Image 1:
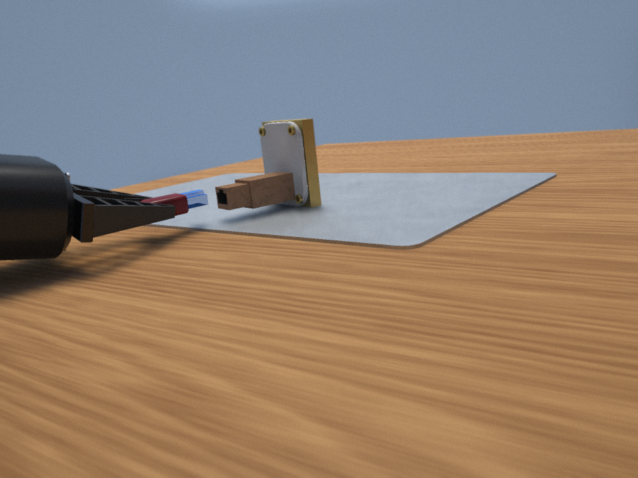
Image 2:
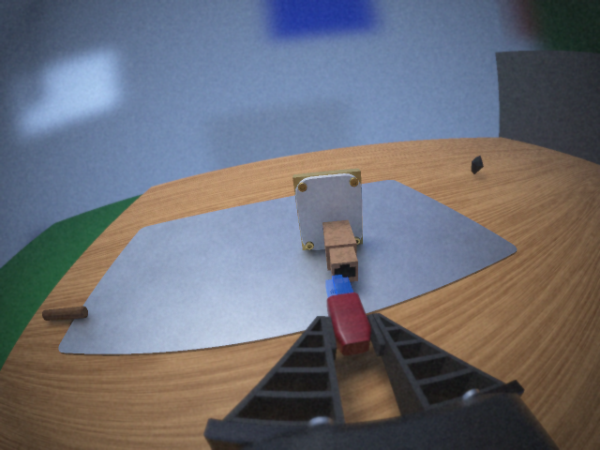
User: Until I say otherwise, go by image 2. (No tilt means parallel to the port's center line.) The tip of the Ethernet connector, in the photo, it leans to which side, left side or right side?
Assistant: left

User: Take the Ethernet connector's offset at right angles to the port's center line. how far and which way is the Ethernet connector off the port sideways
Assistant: 5 mm left

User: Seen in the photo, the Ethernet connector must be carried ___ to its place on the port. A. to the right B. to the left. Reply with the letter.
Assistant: A

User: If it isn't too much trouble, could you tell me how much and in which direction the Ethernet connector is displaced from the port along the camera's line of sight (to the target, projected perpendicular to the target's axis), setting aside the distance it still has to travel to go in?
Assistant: 2 mm toward the camera
